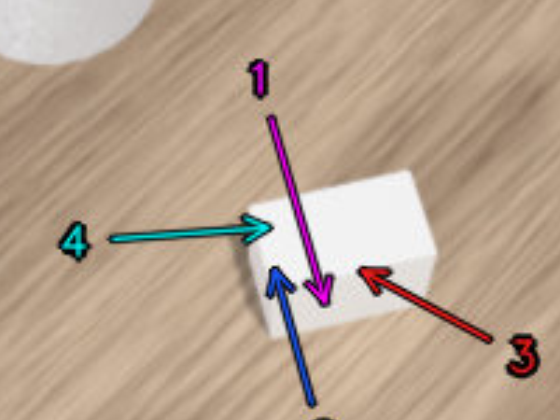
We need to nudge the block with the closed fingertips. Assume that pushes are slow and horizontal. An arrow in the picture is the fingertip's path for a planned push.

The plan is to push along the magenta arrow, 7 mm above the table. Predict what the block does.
It slides, and turns counterclockwise by about 50° (seen from above).
